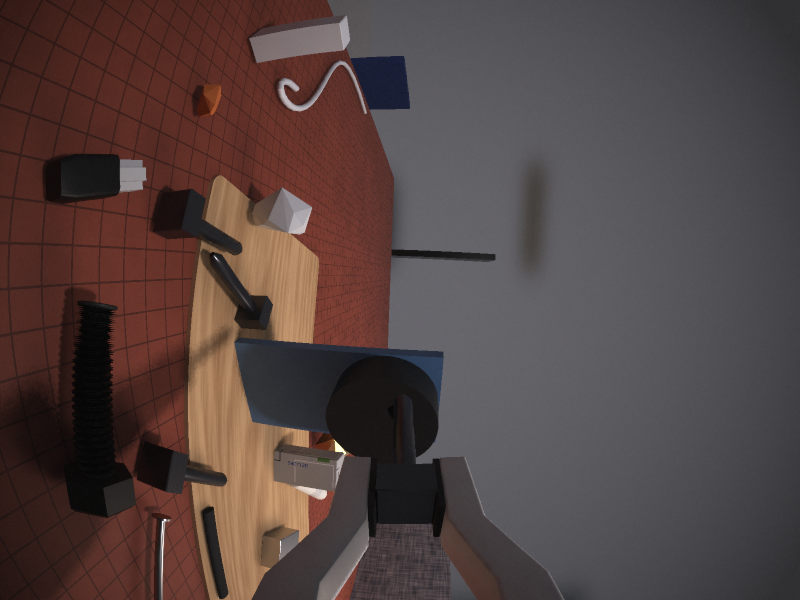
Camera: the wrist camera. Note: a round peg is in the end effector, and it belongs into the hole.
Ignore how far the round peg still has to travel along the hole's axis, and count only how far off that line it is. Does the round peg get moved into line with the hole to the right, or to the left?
left
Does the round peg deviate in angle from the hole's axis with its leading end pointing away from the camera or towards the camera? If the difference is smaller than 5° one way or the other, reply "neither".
neither
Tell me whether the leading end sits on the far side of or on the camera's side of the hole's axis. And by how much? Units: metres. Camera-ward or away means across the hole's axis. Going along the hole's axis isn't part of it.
0.0216 m to the camera's side
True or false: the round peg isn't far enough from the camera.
True
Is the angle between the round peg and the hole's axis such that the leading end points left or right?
Left
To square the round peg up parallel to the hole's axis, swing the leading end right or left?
Right
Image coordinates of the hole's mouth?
(395, 412)
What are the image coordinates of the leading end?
(402, 396)
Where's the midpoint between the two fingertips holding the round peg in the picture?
(404, 475)
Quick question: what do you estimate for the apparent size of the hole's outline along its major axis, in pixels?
18
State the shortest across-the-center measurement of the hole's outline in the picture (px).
14
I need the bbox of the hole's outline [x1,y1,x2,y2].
[386, 405, 404, 419]
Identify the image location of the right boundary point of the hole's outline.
(404, 413)
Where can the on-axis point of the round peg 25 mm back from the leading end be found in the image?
(403, 430)
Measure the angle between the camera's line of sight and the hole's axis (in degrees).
39
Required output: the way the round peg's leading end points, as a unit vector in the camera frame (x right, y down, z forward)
[0.01, -0.33, 0.94]
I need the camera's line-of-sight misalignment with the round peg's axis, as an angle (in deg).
34
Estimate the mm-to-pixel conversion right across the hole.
1.9
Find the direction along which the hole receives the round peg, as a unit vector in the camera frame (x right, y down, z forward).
[0.10, -0.36, 0.93]
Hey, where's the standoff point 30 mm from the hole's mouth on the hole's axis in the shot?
(389, 451)
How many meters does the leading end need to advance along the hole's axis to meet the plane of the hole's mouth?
0.0144 m
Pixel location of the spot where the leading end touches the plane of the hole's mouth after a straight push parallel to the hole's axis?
(404, 380)
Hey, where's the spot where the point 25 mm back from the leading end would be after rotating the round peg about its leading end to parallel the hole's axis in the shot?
(397, 432)
